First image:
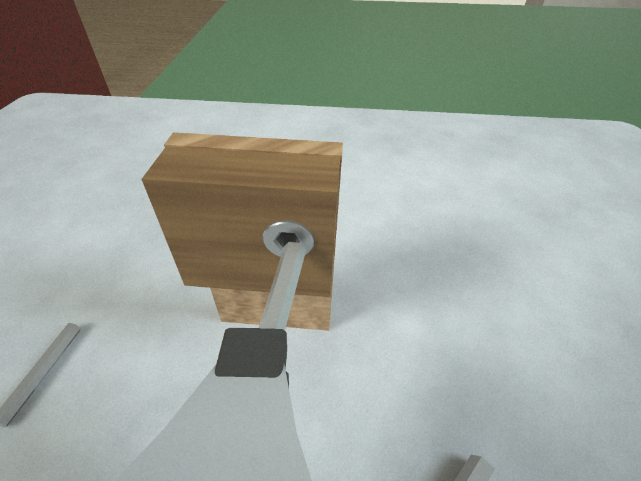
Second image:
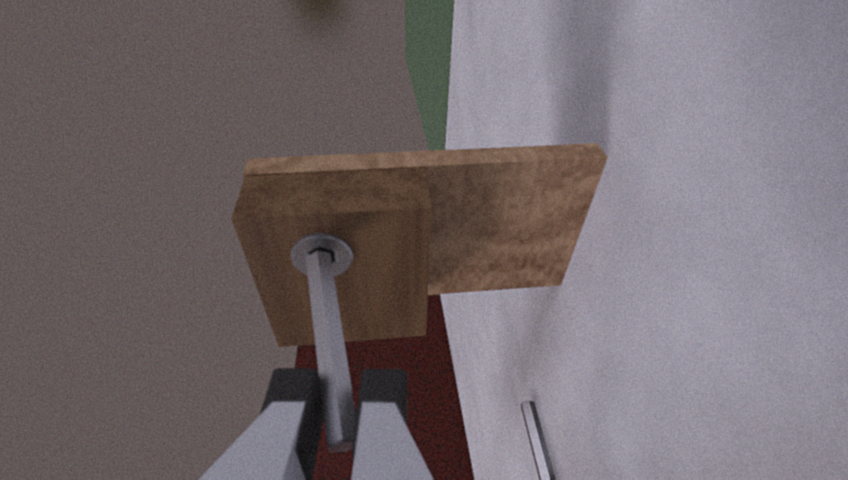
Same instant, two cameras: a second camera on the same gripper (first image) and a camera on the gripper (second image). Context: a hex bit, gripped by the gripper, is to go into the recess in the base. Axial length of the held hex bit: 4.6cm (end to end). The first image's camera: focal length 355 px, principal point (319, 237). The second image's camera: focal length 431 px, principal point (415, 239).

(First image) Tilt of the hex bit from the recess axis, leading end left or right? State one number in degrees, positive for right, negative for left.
5
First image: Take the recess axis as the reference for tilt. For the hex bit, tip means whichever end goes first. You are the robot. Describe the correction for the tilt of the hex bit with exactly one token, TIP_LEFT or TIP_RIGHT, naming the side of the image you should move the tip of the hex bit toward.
TIP_LEFT
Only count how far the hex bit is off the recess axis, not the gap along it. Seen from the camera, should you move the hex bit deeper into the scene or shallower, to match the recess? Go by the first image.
Deeper
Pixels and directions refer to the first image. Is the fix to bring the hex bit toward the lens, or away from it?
Away from the lens, 0.8 mm.
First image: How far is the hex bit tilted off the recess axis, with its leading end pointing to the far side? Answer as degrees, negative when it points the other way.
-10
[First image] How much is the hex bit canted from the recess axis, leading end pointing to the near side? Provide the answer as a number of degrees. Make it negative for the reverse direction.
10
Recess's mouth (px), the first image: (287, 242)
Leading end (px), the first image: (295, 247)
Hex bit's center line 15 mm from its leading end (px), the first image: (282, 290)
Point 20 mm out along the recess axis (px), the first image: (276, 295)
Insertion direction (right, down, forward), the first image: [0.08, -0.70, 0.71]
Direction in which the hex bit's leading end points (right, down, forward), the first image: [0.19, -0.79, 0.59]
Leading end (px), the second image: (318, 258)
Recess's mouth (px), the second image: (322, 258)
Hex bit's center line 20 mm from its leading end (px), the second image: (328, 326)
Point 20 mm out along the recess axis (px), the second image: (316, 321)
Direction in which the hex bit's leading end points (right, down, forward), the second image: [-0.25, -0.74, 0.63]
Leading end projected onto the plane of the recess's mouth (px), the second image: (319, 251)
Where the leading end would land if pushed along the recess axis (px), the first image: (296, 241)
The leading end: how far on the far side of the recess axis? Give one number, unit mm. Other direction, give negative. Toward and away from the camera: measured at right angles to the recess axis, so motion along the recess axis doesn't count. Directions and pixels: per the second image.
-2.5
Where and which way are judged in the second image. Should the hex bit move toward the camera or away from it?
away
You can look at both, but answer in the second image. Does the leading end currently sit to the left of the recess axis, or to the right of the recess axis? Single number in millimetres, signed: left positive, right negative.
0.9
